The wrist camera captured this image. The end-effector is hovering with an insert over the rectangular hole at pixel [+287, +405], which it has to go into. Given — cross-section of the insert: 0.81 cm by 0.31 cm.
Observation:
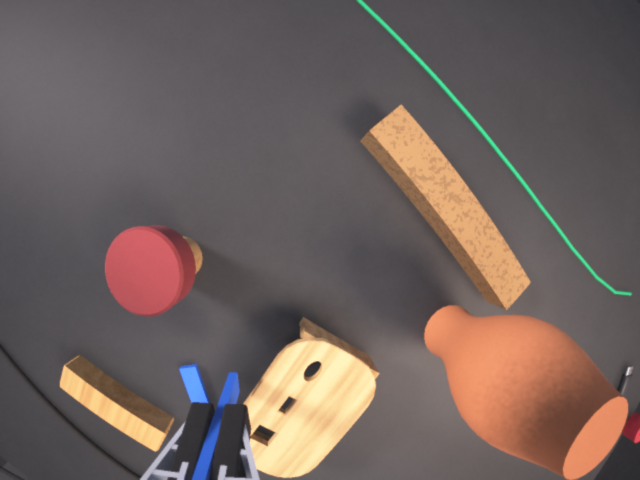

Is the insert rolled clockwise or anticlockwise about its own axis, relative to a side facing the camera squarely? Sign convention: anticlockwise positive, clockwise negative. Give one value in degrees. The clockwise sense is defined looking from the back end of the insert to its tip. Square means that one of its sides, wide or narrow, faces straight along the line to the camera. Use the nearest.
20.5

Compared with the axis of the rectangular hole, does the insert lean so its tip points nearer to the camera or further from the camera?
Nearer

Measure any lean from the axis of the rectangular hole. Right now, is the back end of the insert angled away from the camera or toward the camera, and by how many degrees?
Away from the camera, 2.5 degrees

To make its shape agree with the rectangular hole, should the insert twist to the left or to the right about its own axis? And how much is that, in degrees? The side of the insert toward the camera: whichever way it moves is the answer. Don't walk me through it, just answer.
Right, 34.1°

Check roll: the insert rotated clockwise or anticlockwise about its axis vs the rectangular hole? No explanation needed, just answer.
Anticlockwise

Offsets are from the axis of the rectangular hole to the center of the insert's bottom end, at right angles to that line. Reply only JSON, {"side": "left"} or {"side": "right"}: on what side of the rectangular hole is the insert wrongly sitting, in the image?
{"side": "left"}

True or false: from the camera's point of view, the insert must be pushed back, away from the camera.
True
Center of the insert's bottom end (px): [234, 381]
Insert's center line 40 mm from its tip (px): [212, 452]
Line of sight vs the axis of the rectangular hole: 32.3°
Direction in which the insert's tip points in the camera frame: [-0.08, -0.11, 0.99]

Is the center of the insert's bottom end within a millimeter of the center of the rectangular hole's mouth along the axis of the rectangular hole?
No
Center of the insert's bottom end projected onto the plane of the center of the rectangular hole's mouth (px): [235, 377]
